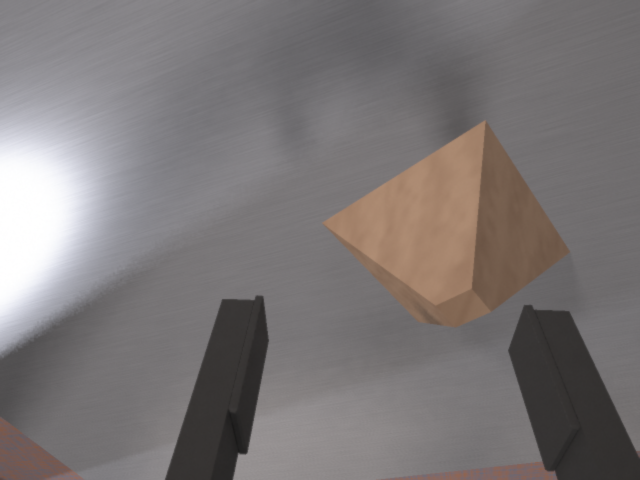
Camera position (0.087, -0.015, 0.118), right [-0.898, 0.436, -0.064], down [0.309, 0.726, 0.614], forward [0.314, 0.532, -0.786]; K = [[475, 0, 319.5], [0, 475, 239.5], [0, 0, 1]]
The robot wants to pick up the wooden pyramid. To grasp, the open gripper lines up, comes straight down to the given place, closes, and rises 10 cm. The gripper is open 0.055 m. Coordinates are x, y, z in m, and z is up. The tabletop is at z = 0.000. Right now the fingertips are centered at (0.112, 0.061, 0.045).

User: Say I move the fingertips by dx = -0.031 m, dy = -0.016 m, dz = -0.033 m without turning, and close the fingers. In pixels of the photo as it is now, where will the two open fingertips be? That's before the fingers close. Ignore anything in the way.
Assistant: (363, 143) and (597, 146)

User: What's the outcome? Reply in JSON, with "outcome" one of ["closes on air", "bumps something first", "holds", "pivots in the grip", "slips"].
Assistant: {"outcome": "closes on air"}
